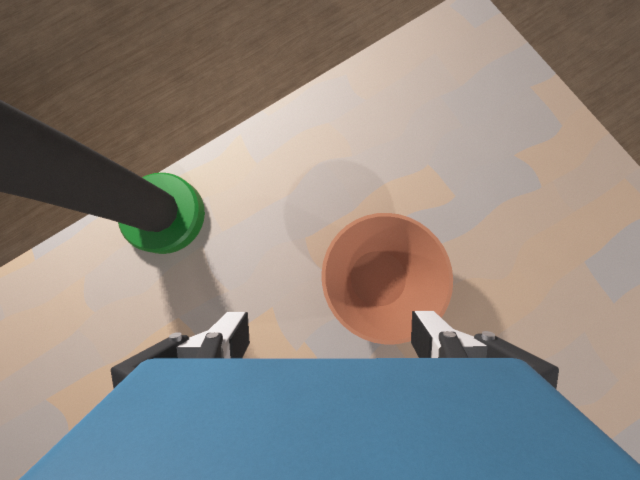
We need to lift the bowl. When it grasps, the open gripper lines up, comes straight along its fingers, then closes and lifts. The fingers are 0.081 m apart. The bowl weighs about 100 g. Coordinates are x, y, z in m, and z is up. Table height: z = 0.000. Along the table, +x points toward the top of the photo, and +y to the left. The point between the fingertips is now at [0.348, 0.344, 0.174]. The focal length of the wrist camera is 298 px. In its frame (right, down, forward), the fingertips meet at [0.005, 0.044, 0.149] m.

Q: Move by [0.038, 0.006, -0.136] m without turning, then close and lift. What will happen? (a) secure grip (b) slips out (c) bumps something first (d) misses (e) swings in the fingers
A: e

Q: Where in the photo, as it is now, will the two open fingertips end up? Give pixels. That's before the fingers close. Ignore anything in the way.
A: [280, 269] and [364, 269]

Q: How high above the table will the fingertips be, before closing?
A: 0.038 m
